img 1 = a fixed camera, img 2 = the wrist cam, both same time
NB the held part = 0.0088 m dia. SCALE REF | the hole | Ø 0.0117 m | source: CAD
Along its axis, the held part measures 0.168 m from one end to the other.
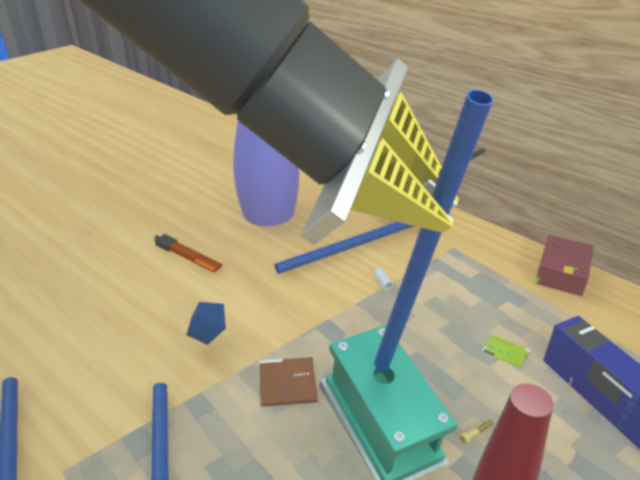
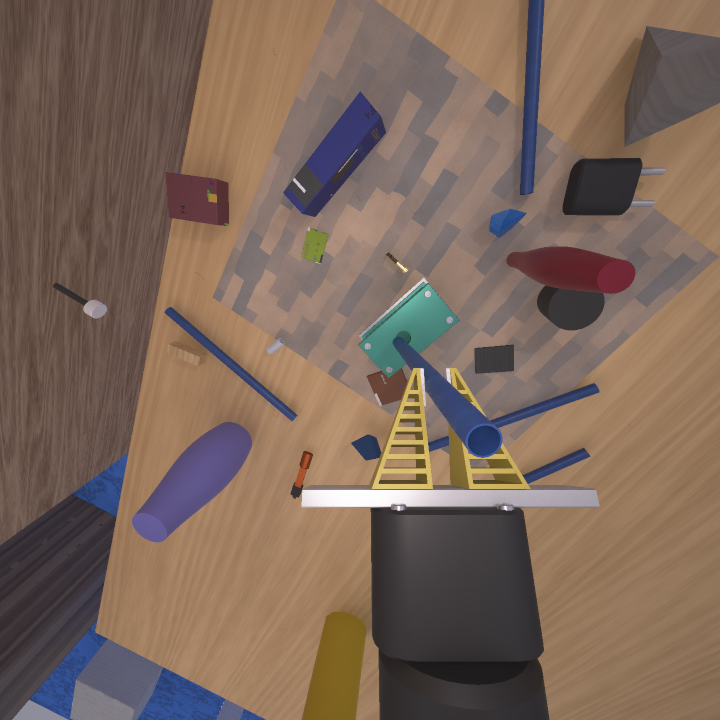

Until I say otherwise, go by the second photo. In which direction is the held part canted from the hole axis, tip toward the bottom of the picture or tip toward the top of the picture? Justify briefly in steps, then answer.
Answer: Tip at (398, 342)
50 mm back along its center line: (408, 353)
If it were straight, that would be at (400, 360)
The difference has a component of 6.7 px toward the top of the picture
At about 1.58 px/mm, that's 6.7 / 1.58 = 4.2 mm
Its rear end leans asin(4.2 / 50) = 5° that way, so its tip points toward the bottom of the picture
So: Down
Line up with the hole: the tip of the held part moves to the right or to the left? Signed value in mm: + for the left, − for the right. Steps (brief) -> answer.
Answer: Tip at (398, 342), hole at (403, 338)
Gap along the axis ≈ 3.8 mm
Pushed straight in, it lands at (398, 341)
Its miss has a component of 5.3 px to the left
Scale that way ≈ 1.3 px/mm
Offset = 5.3 / 1.3 = 4.1 mm
So: -4.1
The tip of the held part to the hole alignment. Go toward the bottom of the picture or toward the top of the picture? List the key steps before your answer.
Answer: Tip at (398, 342), hole at (403, 338)
Gap along the axis ≈ 3.8 mm
Pushed straight in, it lands at (398, 341)
Its miss has a component of 3.1 px toward the bottom of the picture
Scale that way ≈ 1.26 px/mm
Offset = 3.1 / 1.26 = 2.5 mm
So: Up
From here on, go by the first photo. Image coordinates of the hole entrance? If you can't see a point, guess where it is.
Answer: (384, 374)
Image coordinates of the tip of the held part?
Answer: (382, 363)
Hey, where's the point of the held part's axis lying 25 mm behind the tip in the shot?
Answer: (391, 337)
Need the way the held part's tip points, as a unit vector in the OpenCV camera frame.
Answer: [-0.11, 0.67, 0.73]
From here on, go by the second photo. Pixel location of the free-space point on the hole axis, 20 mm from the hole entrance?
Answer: (404, 344)
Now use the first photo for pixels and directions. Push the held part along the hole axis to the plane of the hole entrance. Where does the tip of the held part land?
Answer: (381, 367)
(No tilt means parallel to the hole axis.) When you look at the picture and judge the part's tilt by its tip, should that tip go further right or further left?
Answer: The tip should go further right.
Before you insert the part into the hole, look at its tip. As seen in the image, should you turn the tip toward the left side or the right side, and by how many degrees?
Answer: The right side, 5 degrees
